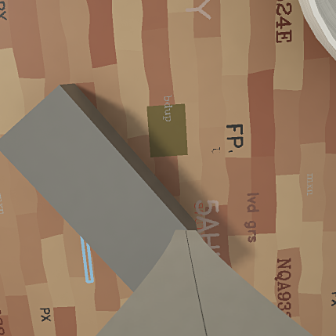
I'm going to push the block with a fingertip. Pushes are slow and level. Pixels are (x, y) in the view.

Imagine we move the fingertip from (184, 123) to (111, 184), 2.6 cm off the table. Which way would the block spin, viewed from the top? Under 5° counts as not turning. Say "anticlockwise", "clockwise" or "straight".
straight
